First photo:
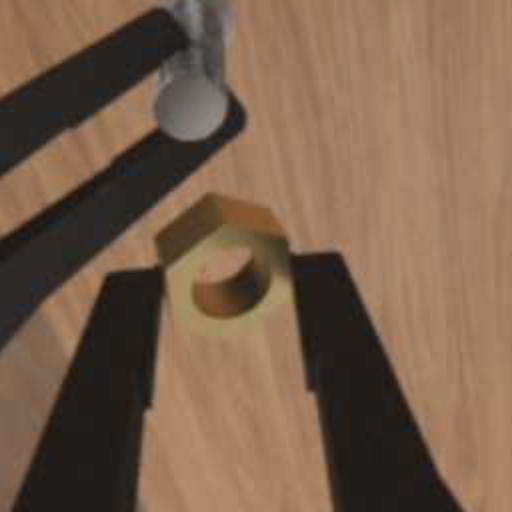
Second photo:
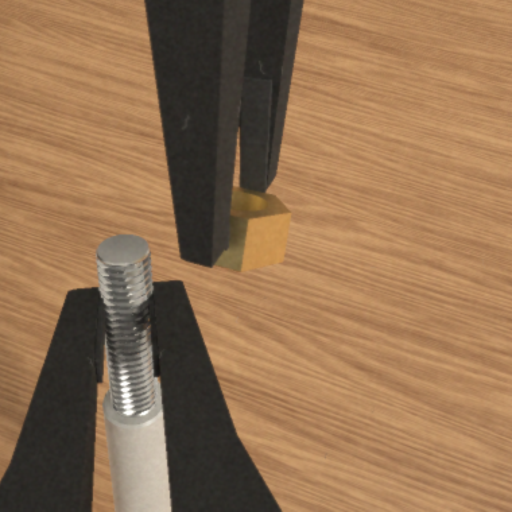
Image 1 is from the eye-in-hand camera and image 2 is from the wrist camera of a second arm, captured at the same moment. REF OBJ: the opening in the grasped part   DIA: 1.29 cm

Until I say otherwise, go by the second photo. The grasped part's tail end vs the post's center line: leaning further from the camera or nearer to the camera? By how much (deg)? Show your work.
Leading end at [228, 248]
10 mm back along its center line: [235, 200]
If it were straight, that would be at [229, 205]
The difference has a component of 5.7 px further from the camera
At about 2.68 px/mm, that's 5.7 / 2.68 = 2.1 mm
Its tail end leans asin(2.1 / 10) = 12° that way, so its leading end points nearer to the camera
So: 12° further
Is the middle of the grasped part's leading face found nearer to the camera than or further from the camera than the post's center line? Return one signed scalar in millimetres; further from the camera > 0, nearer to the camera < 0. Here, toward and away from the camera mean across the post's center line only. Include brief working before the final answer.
The second photo: leading end at [228, 248], post at [123, 248]
The first photo: leading end at [215, 248], post at [189, 108]
Let g be the gap along the axis, d the offset away from the second photo's camera, and s the offset to the right in the second photo
s ≈ 21.7 mm
In the second photo it looks -2.2 mm out along the axis: 0.83 g + 0.56 d - 0.06 s = -2.2
In the first photo it looks 22.7 mm out along the axis: 0.39 g - 0.55 d + 0.74 s = 22.7
Solving: g = 4.8 mm, d = -8.7 mm
So: -8.7
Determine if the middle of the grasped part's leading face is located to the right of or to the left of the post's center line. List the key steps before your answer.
Leading end at [228, 248], post at [123, 248]
Gap along the axis ≈ 4.9 mm
Pushed straight on, it lands at [228, 268]
Its miss has a component of 104.4 px to the right
Scale that way ≈ 4.81 px/mm
Offset = 104.4 / 4.81 = 21.7 mm
So: right
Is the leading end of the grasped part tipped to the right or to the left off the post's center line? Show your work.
Leading end at [228, 248]
10 mm back along its center line: [235, 200]
If it were straight, that would be at [229, 205]
The difference has a component of 7.0 px to the right
At about 5.19 px/mm, that's 7.0 / 5.19 = 1.3 mm
Its tail end leans asin(1.3 / 10) = 7° that way, so its leading end points to the left
So: left
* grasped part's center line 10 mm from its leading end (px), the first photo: [232, 283]
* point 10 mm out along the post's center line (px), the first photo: [187, 134]
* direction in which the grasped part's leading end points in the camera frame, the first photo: [-0.37, -0.36, 0.86]
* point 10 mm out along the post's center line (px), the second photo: [119, 207]
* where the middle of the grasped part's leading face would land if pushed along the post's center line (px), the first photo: [215, 233]
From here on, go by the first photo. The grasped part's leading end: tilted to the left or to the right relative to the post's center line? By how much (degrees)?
15° left
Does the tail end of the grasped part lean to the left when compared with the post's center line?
no
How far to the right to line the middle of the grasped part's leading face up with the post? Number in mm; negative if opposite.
-4.9
